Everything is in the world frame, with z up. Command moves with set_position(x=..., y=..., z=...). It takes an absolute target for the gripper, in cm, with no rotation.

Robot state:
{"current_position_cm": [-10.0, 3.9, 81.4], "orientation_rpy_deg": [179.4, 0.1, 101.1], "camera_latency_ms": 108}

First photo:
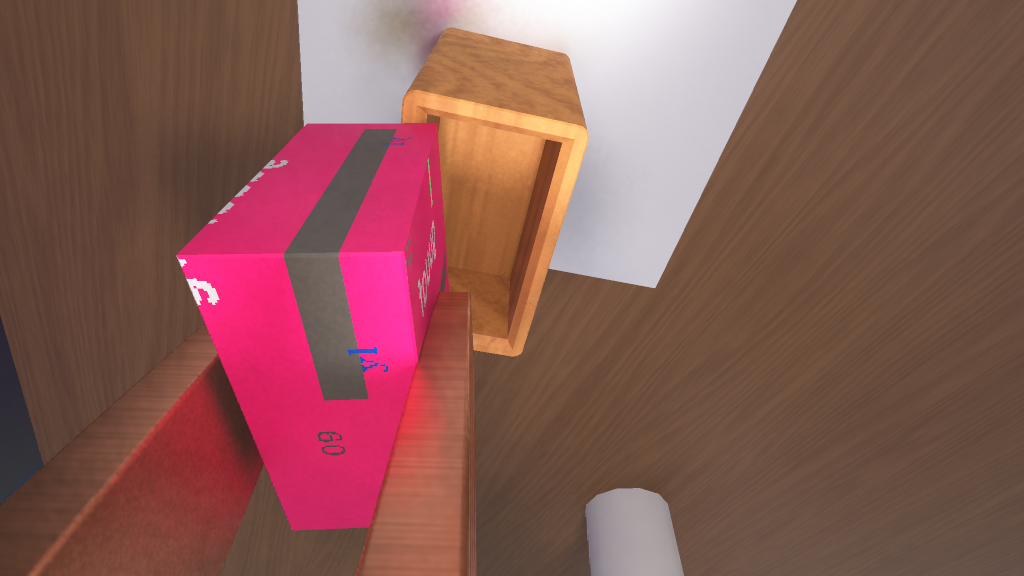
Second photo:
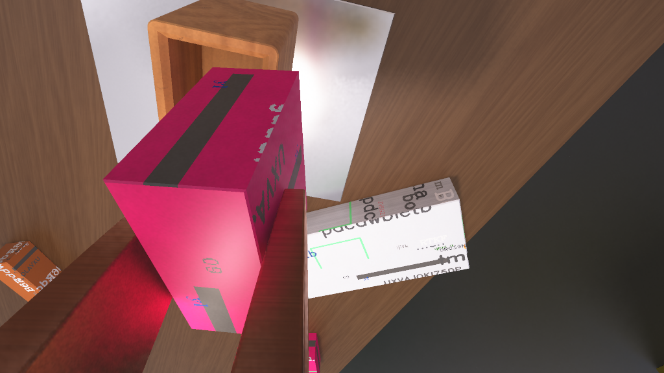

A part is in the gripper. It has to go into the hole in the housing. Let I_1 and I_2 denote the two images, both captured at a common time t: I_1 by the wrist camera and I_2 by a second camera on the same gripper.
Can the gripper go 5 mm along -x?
set_position(x=-10.5, y=3.9, z=81.4)
